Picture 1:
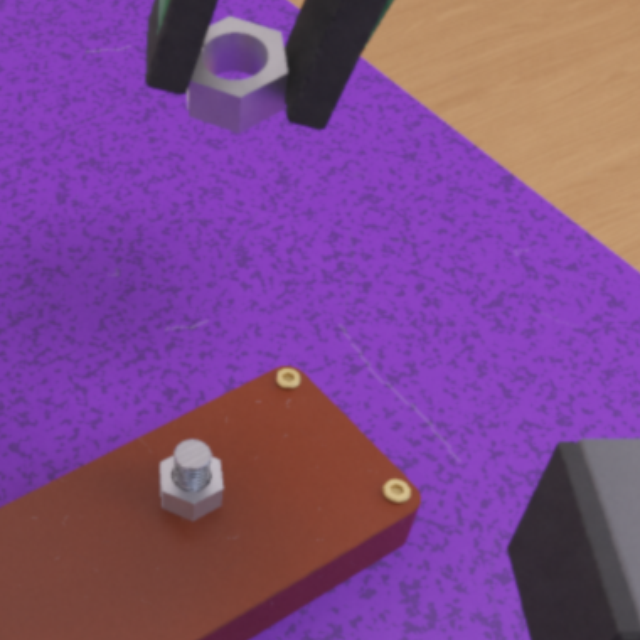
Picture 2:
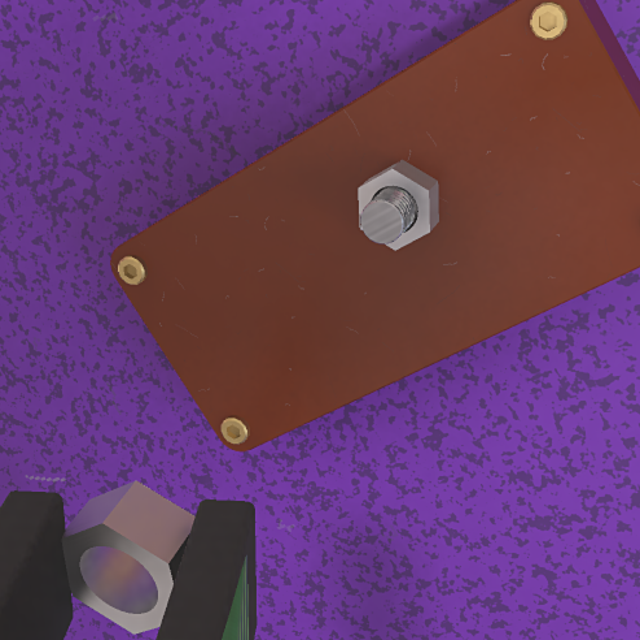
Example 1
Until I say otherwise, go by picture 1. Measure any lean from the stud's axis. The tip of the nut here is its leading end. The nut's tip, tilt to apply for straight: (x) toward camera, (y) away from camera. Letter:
x
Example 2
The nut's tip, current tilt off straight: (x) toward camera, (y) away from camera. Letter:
y
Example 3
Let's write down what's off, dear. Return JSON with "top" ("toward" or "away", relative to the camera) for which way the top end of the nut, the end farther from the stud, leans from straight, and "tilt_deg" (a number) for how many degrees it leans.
{"top": "toward", "tilt_deg": 11}
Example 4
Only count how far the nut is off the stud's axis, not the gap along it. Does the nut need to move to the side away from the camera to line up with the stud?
Yes
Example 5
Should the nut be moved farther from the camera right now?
Yes
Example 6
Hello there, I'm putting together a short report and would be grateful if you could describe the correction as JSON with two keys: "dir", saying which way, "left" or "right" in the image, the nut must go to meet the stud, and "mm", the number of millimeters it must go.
{"dir": "left", "mm": 2.7}
